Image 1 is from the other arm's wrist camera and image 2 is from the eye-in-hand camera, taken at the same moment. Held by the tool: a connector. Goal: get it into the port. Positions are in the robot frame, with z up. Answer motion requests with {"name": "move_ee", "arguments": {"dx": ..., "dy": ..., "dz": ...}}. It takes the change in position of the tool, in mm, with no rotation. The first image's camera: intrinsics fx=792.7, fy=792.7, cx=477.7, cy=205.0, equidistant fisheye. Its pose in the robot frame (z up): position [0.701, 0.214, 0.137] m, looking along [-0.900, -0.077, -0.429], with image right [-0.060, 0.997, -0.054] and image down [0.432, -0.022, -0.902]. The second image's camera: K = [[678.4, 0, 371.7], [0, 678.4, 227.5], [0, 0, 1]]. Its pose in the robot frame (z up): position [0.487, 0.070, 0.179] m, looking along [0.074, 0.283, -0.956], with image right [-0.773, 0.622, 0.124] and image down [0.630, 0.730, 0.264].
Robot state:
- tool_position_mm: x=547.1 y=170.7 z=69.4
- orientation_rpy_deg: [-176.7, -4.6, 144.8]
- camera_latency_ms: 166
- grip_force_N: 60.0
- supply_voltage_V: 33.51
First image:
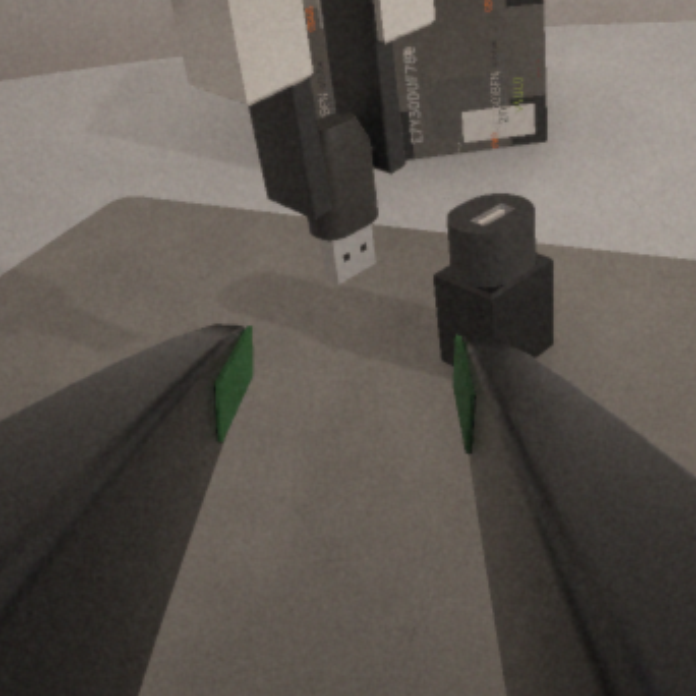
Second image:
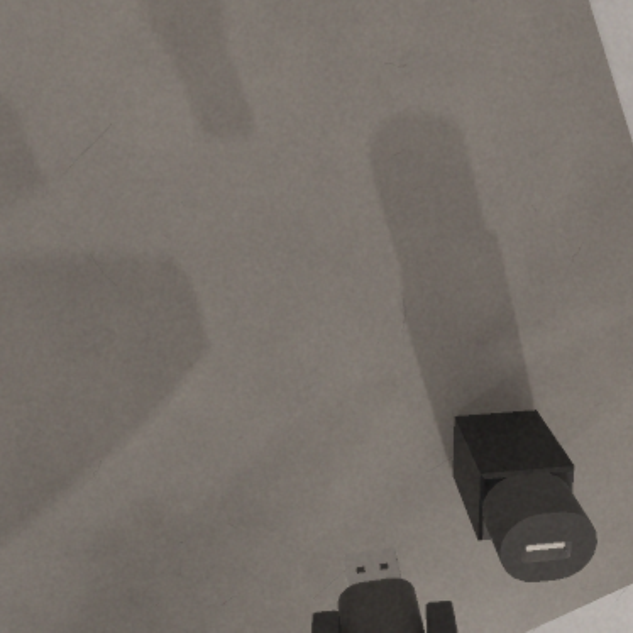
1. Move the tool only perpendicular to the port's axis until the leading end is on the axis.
{"name": "move_ee", "arguments": {"dx": -31.3, "dy": 31.0, "dz": 0.0}}

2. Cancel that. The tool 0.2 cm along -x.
{"name": "move_ee", "arguments": {"dx": -2.0, "dy": 0.0, "dz": 0.0}}
